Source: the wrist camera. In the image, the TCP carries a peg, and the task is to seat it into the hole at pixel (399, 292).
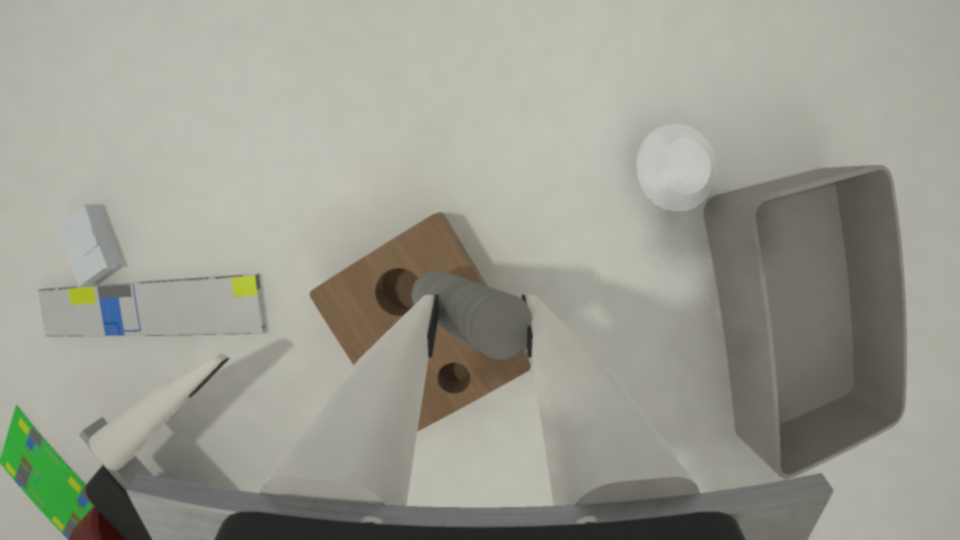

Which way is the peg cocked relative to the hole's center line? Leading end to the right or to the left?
Left
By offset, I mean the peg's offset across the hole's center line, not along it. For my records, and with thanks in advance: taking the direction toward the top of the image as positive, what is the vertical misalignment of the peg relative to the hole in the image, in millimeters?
+3.7 mm
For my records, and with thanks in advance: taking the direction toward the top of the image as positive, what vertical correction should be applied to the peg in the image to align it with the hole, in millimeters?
-3.7 mm
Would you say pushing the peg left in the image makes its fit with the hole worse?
No
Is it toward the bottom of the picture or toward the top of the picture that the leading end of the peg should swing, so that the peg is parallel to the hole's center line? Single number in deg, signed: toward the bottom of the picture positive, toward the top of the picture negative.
-1
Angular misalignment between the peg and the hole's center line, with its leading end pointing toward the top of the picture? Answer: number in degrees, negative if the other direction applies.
-1
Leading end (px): (434, 294)
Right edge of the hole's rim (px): (423, 292)
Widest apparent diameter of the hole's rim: 49 px
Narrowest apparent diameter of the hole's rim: 47 px
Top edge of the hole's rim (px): (398, 268)
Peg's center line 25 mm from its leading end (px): (456, 304)
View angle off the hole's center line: 14 degrees
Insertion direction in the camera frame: [0.00, -0.14, 0.99]
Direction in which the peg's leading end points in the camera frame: [-0.39, -0.10, 0.92]
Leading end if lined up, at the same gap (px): (390, 302)
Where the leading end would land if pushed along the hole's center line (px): (439, 284)
